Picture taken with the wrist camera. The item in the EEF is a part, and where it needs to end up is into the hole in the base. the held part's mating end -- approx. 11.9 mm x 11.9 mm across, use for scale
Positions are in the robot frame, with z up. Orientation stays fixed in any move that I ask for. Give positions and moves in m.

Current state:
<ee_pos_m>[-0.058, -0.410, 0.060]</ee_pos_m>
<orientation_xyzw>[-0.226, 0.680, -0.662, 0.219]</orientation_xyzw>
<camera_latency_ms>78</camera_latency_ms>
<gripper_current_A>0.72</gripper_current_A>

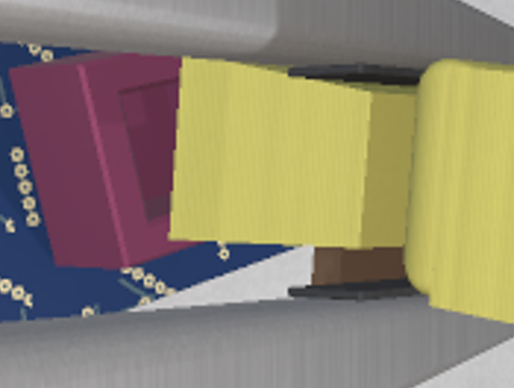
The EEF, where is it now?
[-0.058, -0.410, 0.060]
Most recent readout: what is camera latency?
78 ms
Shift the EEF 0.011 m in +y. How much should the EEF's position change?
[0.000, 0.011, 0.000]
